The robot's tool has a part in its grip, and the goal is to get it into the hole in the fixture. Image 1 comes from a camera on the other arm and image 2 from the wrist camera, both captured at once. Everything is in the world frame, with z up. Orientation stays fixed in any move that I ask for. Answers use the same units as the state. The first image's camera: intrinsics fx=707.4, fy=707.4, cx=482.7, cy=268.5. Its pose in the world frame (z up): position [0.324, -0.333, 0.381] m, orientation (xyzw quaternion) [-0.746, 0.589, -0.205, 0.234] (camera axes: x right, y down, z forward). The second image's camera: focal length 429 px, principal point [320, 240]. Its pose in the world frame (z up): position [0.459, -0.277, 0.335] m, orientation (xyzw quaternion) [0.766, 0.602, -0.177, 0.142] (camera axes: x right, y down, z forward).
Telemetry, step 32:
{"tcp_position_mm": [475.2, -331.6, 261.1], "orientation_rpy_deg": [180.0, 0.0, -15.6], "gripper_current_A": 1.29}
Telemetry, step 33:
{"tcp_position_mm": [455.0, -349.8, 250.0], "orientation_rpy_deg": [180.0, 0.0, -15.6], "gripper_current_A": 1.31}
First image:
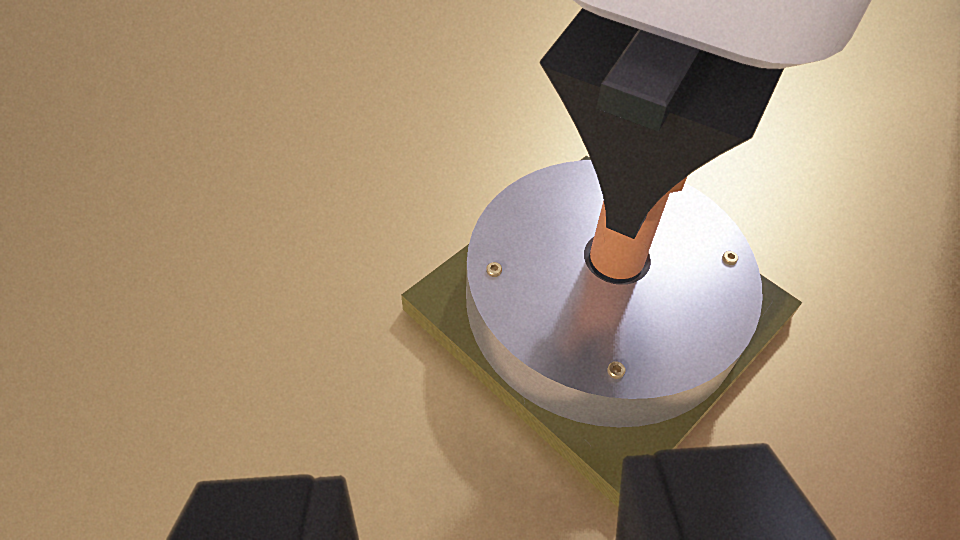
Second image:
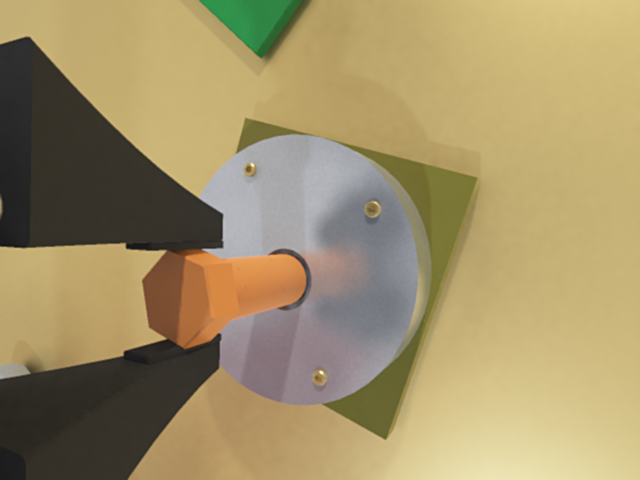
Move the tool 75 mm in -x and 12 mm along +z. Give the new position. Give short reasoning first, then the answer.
Now at [455.0, -349.8, 250.0]
Move by [-75.0, 0.0, 12.0]
x: 455.0 - 75.0 = 380.0
y: -349.8 + 0.0 = -349.8
z: 250.0 + 12.0 = 262.0
Answer: [380.0, -349.8, 262.0]
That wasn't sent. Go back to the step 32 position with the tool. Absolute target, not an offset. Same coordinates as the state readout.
[475.2, -331.6, 261.1]
